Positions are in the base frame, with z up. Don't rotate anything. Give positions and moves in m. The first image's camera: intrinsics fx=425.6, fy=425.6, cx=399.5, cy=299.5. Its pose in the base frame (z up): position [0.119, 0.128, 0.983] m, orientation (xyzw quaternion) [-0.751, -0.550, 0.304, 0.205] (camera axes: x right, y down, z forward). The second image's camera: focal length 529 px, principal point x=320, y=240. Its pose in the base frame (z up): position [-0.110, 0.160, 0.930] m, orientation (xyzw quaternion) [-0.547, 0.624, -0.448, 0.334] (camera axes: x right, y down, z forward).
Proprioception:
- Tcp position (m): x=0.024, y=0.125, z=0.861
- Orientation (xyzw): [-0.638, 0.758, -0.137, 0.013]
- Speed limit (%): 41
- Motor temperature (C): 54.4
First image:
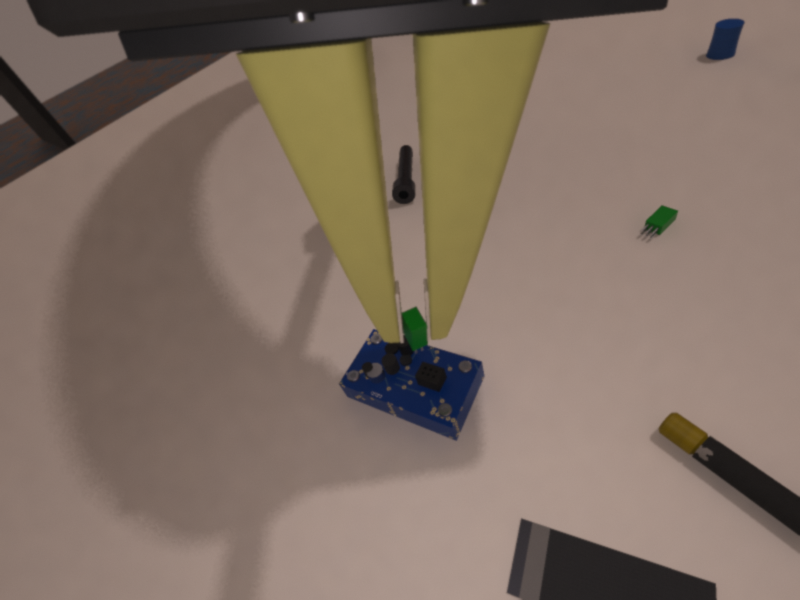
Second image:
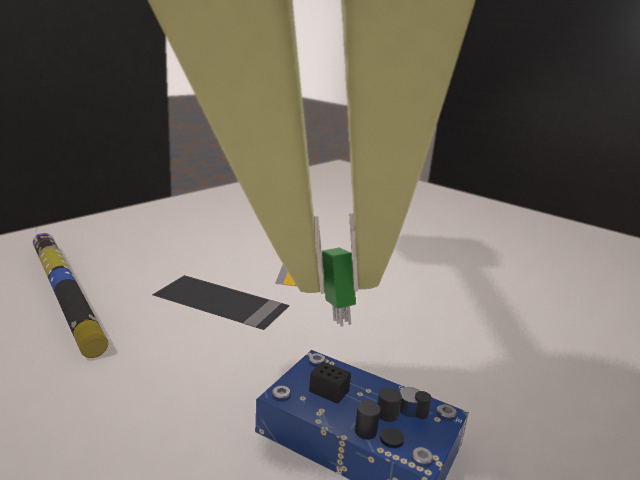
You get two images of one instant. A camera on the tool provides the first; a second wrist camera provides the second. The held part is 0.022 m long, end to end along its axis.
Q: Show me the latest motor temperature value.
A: 54.4 C
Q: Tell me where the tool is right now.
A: x=0.024, y=0.125, z=0.861
